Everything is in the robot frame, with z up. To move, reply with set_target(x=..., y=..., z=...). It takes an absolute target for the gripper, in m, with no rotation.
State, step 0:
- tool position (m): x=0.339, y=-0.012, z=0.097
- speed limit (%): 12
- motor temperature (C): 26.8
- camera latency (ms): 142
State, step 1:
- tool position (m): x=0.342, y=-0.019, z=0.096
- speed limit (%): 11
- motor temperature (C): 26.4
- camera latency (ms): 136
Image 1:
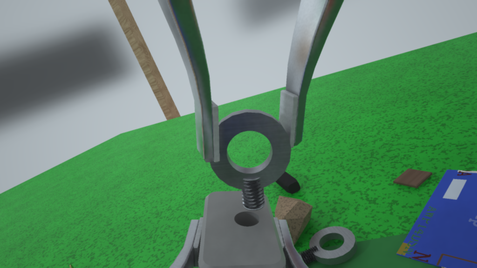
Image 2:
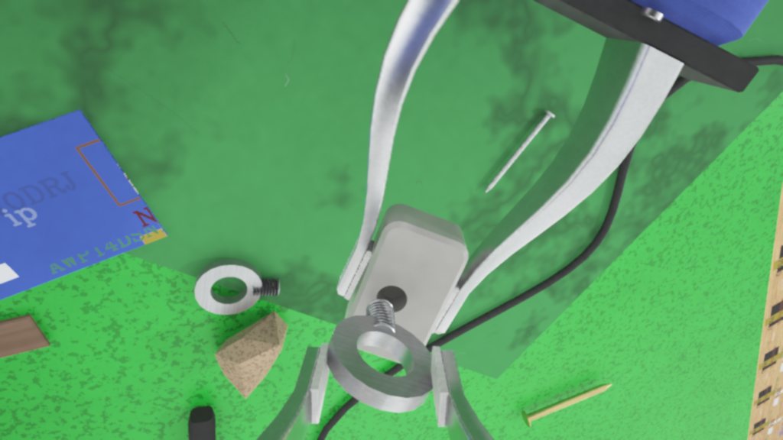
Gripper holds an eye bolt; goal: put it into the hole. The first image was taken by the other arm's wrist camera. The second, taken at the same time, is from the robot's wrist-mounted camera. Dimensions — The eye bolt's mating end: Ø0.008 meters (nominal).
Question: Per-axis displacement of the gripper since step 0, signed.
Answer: x=0.003, y=-0.007, z=-0.001
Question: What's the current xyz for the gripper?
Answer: x=0.342, y=-0.019, z=0.096
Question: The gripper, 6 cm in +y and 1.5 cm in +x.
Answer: set_target(x=0.357, y=0.041, z=0.096)
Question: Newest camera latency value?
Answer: 136 ms
